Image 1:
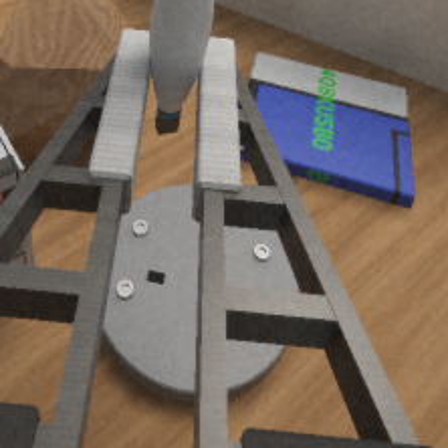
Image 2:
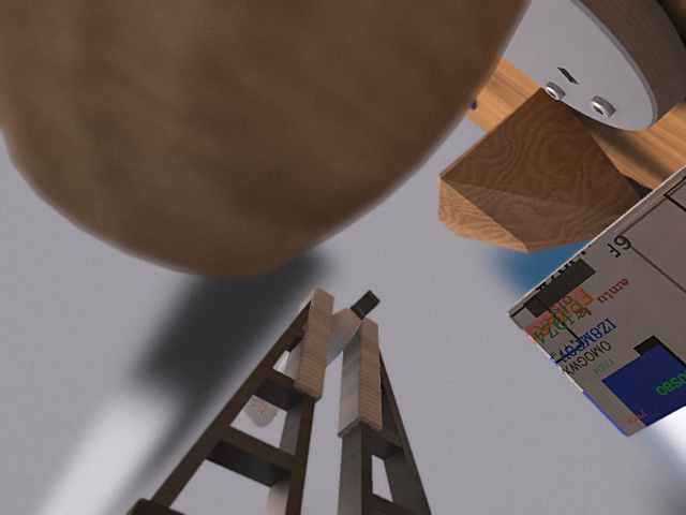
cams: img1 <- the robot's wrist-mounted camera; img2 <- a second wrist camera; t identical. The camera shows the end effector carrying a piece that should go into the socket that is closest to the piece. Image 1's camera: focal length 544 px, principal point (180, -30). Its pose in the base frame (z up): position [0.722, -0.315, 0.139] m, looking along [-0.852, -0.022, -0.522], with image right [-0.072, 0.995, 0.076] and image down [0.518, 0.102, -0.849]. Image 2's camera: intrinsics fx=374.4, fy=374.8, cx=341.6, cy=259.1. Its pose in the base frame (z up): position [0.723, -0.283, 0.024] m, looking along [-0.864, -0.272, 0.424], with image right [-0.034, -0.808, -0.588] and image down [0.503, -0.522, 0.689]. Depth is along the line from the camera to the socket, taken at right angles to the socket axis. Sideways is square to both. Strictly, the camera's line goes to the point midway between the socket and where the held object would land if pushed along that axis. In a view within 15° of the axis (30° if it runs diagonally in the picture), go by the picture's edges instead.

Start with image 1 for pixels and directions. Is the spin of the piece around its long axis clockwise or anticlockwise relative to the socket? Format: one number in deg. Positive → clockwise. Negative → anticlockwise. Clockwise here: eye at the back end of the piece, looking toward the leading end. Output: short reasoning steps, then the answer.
Across its leading end, its midline runs from (156, 131) to (176, 127)
Matched to the socket, that would run from (156, 127) to (176, 131)
So it's rolled about 28° anticlockwise
Answer: -28
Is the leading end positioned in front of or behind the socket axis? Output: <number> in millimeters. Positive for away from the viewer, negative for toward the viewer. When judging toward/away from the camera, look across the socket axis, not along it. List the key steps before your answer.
Image 1: leading end at (166, 129), socket at (156, 277)
Image 2: leading end at (373, 296), socket at (567, 75)
Let g be the gap along the axis, d the offset away from image 1's camera, and s the offset to the right in image 1
s ≈ -0.7 mm
In image 1 it looks 23.4 mm out along the axis: 0.49 g + 0.87 d = 23.4
In image 2 it looks 54.0 mm out along the axis: 0.98 g + 0.2 d - 0.08 s = 54.0
Solving: g = 56.0 mm, d = -4.6 mm
Answer: -4.6
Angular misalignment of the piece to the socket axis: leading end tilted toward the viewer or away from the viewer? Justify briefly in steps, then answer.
If it were straight, the piece would be seen about 42° from end-on
It's seen about 45° from end-on
Its back end leans 45 - 42 = 3° away from the viewer, so its leading end points toward the viewer
Answer: Toward
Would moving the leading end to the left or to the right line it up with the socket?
Right
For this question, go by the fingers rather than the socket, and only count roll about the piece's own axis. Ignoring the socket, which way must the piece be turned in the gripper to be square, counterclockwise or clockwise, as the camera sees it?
It must be turned clockwise in the gripper.
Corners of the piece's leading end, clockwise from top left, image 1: (154, 126), (174, 123), (178, 132), (158, 135)
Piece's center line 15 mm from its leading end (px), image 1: (175, 64)
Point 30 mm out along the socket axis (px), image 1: (163, 199)
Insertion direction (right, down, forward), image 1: [-0.08, 0.85, 0.52]
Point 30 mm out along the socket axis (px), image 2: (447, 203)
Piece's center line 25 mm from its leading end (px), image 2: (311, 354)
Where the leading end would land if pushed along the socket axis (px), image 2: (582, 80)
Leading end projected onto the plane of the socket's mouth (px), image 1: (151, 295)
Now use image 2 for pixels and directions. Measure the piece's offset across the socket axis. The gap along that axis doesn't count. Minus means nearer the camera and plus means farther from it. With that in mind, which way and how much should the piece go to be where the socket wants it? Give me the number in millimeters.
+3.6 mm
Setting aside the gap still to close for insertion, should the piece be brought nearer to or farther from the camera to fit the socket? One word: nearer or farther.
farther
